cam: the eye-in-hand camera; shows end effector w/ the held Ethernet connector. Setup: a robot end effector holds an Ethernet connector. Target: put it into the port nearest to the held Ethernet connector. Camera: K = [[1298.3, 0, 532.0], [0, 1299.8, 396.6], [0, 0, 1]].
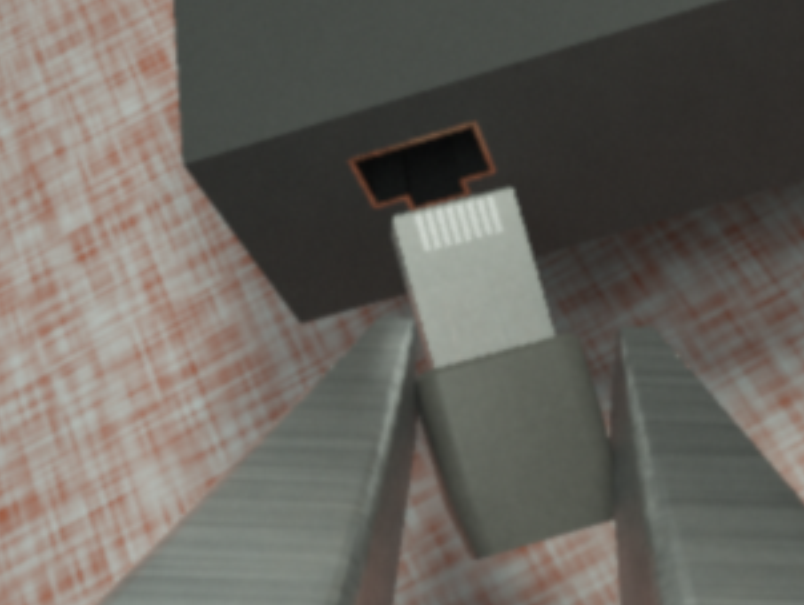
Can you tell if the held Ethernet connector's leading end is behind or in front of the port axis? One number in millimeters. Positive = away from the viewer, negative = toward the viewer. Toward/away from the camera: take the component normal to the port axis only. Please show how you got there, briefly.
Tip at x=450, y=210, port at x=423, y=165
Gap along the axis ≈ 6.2 mm
Pushed straight in, it lands at x=441, y=161
Its miss has a component of 1.1 px toward the viewer
Scale that way ≈ 6.78 px/mm
Offset = 1.1 / 6.78 = 0.2 mm
Answer: -0.2
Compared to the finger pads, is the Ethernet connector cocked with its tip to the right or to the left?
Left
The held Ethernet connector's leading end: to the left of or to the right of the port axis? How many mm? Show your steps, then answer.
Tip at x=450, y=210, port at x=423, y=165
Gap along the axis ≈ 6.2 mm
Pushed straight in, it lands at x=441, y=161
Its miss has a component of 18.1 px to the right
Scale that way ≈ 10.18 px/mm
Offset = 18.1 / 10.18 = 1.8 mm
Answer: 1.8 mm right
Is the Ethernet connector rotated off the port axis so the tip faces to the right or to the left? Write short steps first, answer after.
Tip at x=450, y=210
30 mm back along its center line: x=536, y=512
If it were straight, that would be at x=502, y=485
The difference has a component of 31.2 px to the right
At about 11.21 px/mm, that's 31.2 / 11.21 = 2.8 mm
Its tail end leans asin(2.8 / 30) = 5° that way, so its tip points to the left
Answer: Left
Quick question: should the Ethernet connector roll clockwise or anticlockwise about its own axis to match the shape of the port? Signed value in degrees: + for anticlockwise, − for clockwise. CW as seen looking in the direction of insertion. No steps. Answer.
15
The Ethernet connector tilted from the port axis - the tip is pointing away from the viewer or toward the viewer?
Toward
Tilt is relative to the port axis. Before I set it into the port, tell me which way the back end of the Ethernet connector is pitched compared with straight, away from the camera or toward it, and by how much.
Away from the camera by 25°
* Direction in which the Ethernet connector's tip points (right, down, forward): [-0.28, -0.96, 0.08]
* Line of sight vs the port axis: 49 degrees
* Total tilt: 26 degrees
